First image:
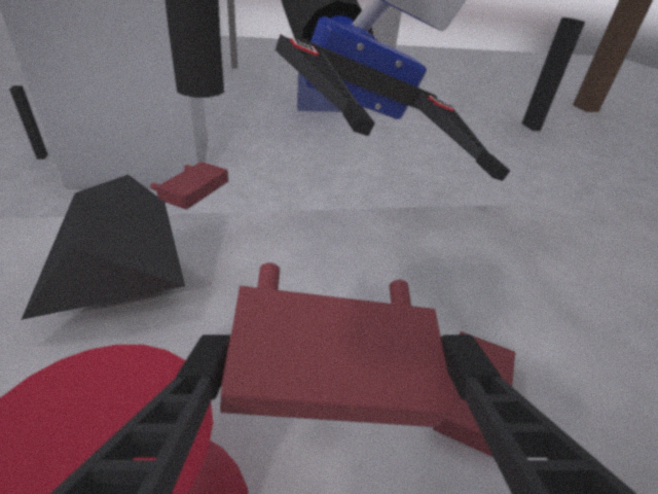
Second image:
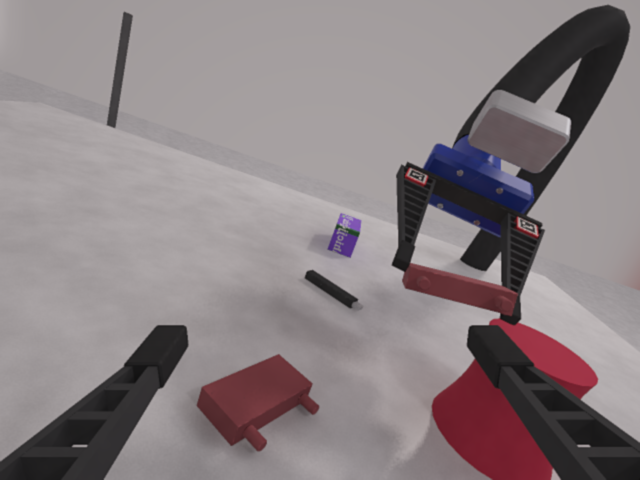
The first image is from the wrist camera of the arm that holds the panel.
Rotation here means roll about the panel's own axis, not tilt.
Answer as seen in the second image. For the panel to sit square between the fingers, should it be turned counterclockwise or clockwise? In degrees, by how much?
Clockwise, 12.2 degrees
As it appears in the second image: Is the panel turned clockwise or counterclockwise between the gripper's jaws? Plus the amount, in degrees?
Counterclockwise, 12.2 degrees
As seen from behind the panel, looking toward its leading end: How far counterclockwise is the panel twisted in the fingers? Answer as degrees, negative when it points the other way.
-12.2
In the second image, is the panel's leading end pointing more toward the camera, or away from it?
Toward
